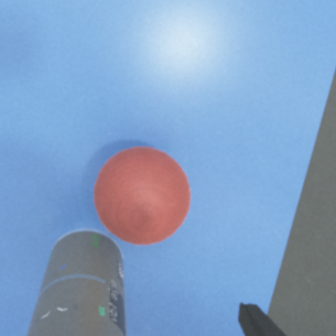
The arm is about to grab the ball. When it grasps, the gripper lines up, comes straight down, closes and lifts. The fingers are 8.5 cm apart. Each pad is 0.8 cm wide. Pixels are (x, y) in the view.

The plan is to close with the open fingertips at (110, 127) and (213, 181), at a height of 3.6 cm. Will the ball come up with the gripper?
No.
